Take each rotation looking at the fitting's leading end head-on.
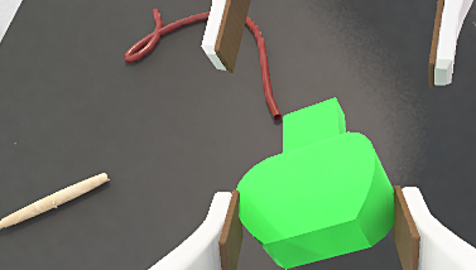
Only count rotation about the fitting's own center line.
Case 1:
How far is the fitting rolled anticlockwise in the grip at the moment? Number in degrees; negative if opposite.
-22
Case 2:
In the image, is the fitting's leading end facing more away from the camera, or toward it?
away
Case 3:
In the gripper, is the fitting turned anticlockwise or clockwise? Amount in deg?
22 deg clockwise
